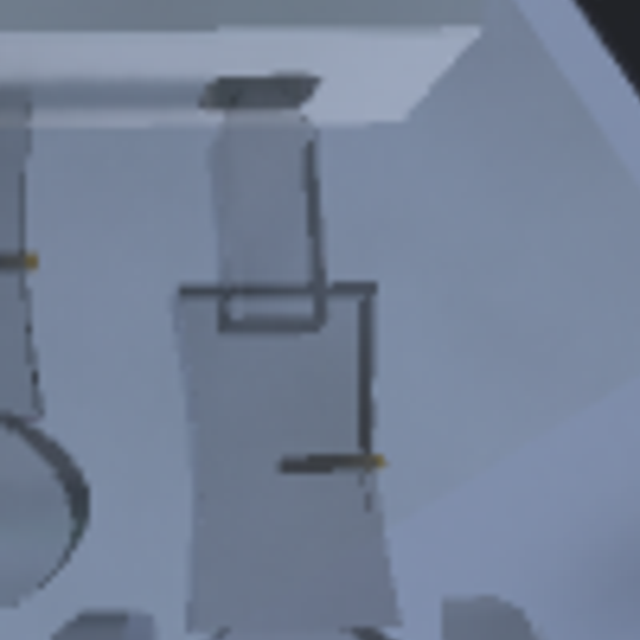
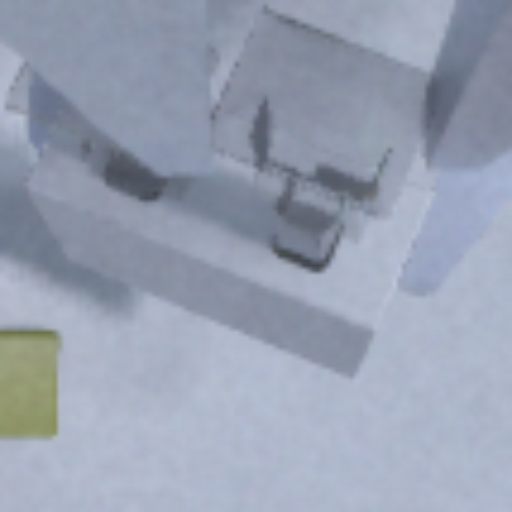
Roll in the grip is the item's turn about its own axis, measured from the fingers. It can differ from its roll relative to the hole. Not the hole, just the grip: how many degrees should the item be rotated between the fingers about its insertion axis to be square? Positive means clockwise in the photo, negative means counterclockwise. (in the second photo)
-24°
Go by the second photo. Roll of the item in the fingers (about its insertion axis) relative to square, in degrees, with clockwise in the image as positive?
24°
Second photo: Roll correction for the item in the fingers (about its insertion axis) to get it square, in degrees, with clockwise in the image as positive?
-24°
